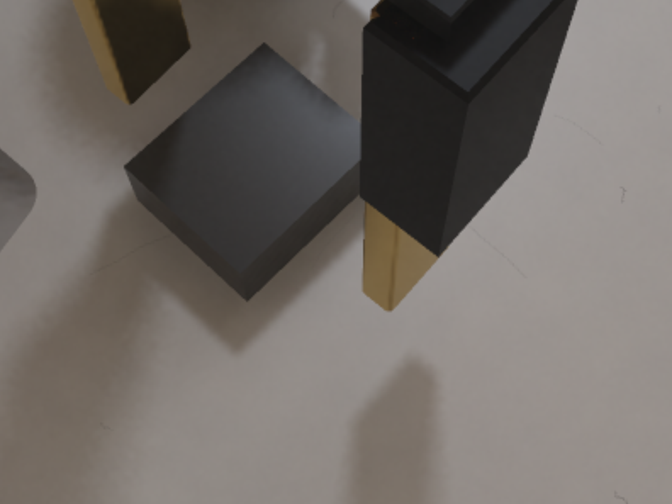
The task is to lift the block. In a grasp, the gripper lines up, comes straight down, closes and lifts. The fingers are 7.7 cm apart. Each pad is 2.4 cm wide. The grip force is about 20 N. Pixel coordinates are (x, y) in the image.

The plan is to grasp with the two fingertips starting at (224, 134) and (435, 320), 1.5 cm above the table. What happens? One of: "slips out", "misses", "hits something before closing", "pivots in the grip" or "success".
hits something before closing
